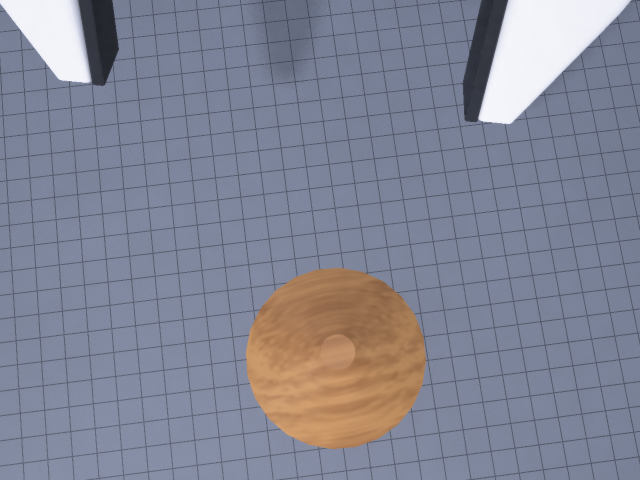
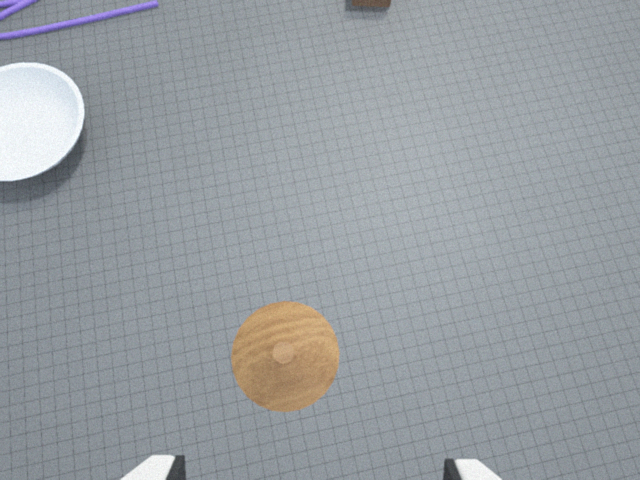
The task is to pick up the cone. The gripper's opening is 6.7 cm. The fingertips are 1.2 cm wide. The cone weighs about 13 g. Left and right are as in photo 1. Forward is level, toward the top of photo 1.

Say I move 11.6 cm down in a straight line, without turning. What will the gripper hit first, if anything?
Nothing
